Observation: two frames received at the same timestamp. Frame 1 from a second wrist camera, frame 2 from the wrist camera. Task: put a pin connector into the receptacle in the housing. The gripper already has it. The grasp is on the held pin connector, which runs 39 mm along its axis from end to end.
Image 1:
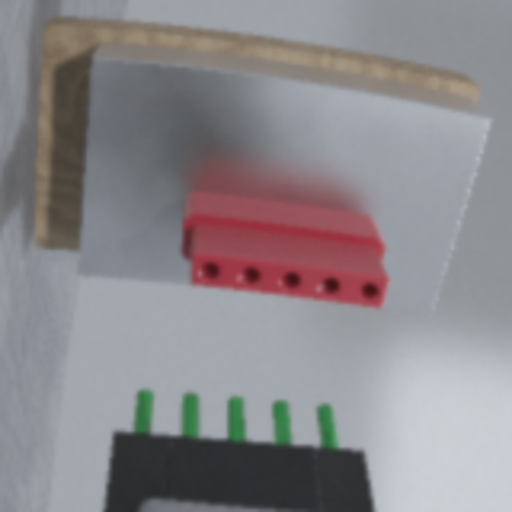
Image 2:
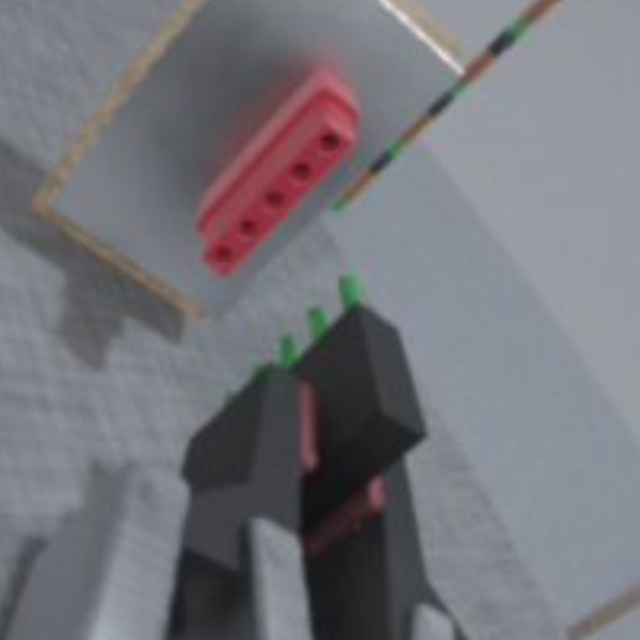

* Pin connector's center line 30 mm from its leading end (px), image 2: [300, 464]
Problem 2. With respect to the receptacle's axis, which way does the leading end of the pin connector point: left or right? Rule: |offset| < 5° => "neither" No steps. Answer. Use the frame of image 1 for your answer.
neither
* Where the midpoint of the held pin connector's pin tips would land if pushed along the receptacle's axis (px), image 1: [231, 326]
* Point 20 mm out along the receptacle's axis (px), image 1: [301, 335]
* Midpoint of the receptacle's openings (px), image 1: [291, 281]
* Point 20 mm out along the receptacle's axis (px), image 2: [273, 250]
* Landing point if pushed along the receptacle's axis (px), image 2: [286, 270]
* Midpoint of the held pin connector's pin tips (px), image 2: [287, 342]
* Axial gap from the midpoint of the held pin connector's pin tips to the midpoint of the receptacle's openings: 25.9 mm
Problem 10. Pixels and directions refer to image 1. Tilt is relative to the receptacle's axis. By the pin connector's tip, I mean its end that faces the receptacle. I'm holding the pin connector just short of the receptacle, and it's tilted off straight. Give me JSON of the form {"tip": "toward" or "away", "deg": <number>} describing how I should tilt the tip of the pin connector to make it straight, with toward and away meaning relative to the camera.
{"tip": "away", "deg": 4}
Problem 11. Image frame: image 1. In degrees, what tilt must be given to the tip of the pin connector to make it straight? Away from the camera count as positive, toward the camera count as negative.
+4°
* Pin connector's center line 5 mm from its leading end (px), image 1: [236, 421]
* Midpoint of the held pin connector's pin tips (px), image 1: [235, 402]
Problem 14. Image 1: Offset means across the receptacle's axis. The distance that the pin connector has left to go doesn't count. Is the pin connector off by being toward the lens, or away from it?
Away from the lens, 8.6 mm.
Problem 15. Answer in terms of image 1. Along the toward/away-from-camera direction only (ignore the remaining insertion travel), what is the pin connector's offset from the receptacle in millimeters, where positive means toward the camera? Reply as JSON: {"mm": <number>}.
{"mm": -8.6}
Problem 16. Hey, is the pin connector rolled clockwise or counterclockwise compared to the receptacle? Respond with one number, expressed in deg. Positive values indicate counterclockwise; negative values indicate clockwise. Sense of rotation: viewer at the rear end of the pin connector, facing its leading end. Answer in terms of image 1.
+1
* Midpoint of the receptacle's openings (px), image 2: [274, 202]
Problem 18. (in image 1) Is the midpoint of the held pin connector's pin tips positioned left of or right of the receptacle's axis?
Left
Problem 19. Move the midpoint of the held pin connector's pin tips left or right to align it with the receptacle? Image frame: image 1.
Right
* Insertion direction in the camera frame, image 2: [-0.01, -0.64, 0.77]
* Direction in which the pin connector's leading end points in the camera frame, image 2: [-0.07, -0.68, 0.73]
